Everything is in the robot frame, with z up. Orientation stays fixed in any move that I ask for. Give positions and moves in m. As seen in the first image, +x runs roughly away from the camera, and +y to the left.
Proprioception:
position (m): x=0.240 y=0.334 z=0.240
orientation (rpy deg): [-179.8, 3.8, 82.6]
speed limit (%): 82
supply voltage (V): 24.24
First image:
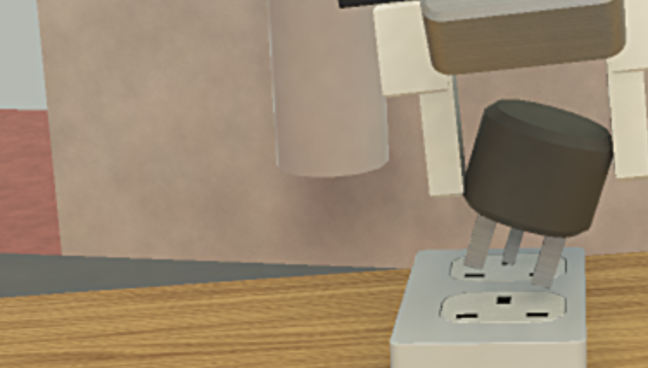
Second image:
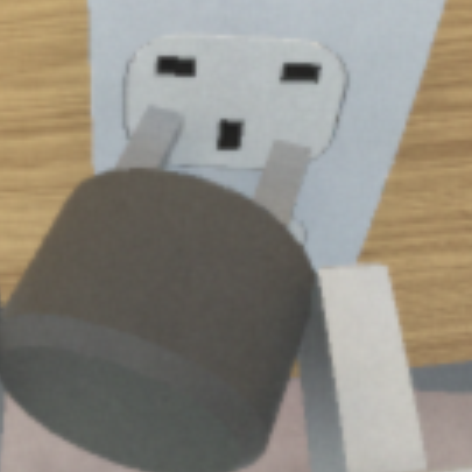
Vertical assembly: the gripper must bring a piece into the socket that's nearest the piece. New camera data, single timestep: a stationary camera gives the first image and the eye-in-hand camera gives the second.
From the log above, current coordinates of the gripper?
x=0.240 y=0.334 z=0.240
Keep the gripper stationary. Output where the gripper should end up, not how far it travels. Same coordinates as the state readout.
x=0.240 y=0.334 z=0.240
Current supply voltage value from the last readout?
24.24 V
